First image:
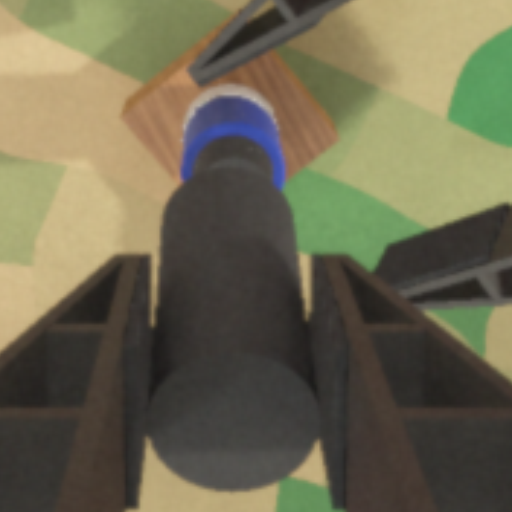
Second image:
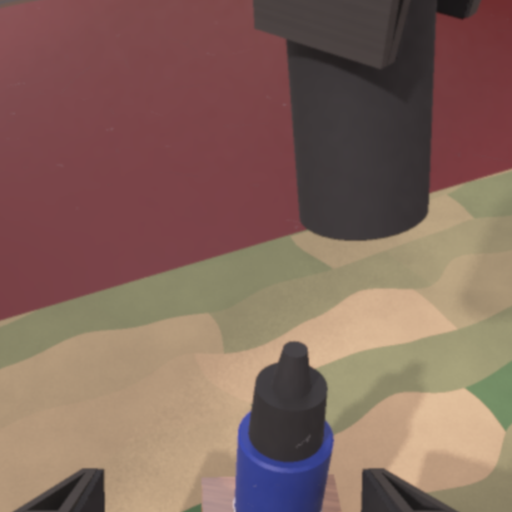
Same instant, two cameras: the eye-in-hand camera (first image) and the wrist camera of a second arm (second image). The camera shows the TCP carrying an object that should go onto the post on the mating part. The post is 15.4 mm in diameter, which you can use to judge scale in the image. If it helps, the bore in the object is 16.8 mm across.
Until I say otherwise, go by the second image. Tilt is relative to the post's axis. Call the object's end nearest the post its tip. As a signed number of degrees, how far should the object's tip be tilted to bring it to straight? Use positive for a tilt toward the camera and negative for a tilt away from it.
-4.5°
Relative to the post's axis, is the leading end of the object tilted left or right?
right
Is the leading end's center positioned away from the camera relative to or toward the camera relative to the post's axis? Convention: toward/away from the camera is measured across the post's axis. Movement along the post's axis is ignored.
toward
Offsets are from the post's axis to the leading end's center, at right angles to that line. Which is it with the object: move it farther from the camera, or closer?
Move it farther from the camera, 1.9 mm.
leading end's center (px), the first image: (227, 225)
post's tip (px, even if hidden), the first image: (235, 211)
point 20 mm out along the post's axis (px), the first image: (237, 253)
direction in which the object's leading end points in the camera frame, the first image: [0.00, -0.39, 0.92]
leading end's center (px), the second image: (362, 213)
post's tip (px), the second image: (295, 349)
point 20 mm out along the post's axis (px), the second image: (306, 255)
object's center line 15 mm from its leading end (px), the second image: (360, 111)
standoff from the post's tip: 29.6 mm
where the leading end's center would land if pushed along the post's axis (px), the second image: (337, 361)
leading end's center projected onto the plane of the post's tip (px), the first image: (225, 167)
